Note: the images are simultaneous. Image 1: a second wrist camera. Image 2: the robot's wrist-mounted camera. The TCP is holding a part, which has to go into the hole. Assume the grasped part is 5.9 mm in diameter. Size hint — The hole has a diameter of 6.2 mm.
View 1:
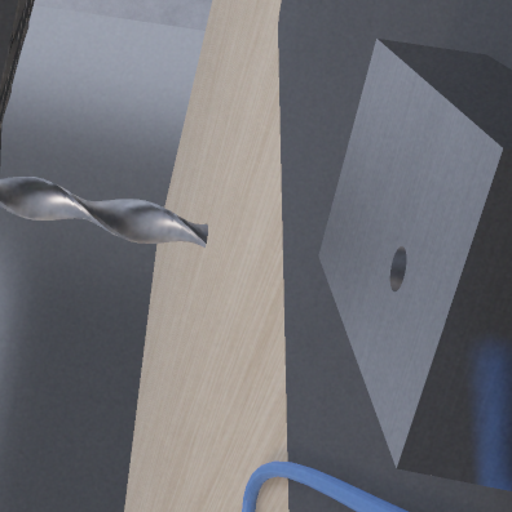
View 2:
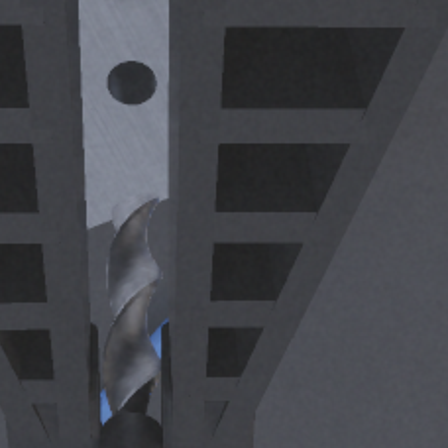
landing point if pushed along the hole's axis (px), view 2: (132, 83)
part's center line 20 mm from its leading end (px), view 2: (133, 318)
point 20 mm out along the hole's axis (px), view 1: (247, 242)
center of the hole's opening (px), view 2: (131, 83)
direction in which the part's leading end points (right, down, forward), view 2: [-0.05, -0.69, 0.72]
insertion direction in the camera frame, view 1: [0.98, 0.17, -0.10]
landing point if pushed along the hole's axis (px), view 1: (398, 269)
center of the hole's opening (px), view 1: (398, 268)
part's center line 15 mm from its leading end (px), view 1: (97, 212)
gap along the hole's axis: 25.6 mm
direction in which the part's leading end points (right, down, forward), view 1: [0.97, 0.21, -0.09]
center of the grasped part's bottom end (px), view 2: (135, 206)
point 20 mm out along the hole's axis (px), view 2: (134, 176)

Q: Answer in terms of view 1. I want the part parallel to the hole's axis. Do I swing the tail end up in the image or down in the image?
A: down

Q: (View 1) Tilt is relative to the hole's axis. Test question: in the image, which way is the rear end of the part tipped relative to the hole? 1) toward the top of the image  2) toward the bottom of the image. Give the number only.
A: 1
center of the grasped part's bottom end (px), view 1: (205, 235)
